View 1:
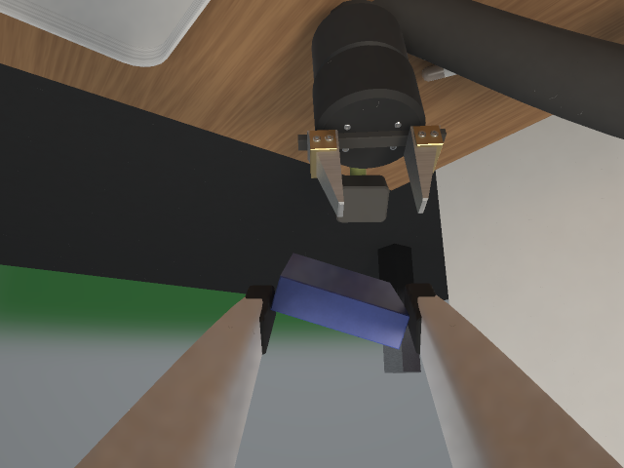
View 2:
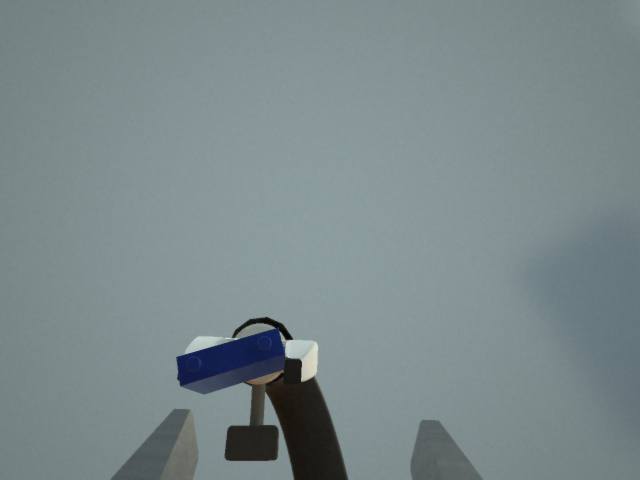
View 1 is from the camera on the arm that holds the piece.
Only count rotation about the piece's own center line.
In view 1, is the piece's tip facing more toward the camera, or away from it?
Away
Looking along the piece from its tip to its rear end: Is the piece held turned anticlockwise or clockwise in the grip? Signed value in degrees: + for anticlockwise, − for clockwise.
18
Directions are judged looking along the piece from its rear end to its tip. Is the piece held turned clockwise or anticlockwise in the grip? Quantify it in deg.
18 degrees clockwise
